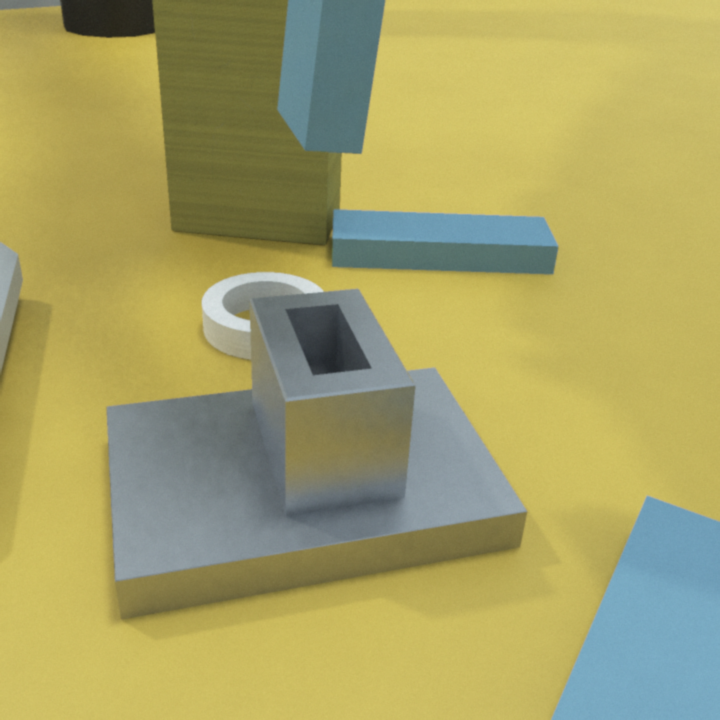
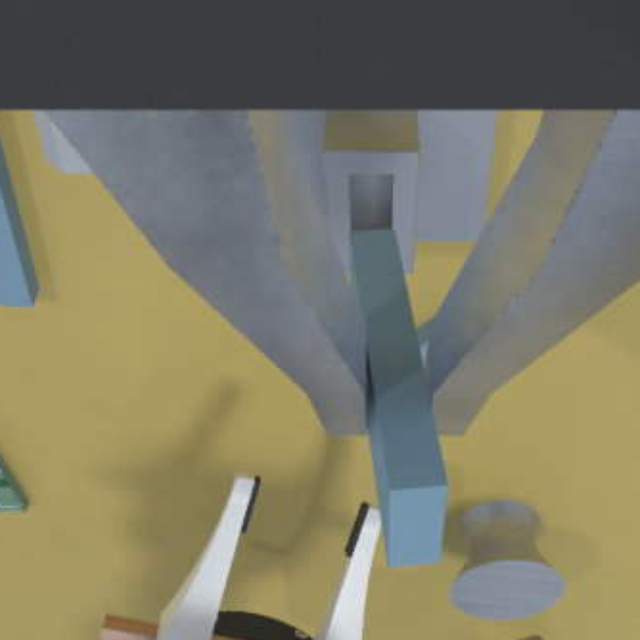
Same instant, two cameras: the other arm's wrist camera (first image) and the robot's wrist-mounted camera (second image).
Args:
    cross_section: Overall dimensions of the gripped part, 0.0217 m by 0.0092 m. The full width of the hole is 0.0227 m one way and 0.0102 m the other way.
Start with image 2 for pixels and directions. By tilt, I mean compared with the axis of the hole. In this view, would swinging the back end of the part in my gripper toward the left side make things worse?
No
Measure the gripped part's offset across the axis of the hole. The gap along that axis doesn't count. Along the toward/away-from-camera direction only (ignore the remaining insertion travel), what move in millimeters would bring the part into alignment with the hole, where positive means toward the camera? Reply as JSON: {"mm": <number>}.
{"mm": -9.9}
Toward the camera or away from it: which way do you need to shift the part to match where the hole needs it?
Away
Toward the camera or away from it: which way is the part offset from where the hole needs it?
Toward
